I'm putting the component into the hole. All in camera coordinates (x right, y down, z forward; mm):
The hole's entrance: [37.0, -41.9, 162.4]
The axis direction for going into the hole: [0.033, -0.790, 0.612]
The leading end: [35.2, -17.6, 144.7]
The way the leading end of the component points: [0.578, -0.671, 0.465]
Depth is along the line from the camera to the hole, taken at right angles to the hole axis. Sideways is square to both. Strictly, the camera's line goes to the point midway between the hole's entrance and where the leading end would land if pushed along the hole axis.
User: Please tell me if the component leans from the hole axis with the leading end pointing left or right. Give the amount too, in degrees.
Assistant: Right, 33°
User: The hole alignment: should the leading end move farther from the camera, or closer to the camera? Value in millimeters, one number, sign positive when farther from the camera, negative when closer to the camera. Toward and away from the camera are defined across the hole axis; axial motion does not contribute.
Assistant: -0.6
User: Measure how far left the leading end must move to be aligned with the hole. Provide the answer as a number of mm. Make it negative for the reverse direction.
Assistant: -1.1
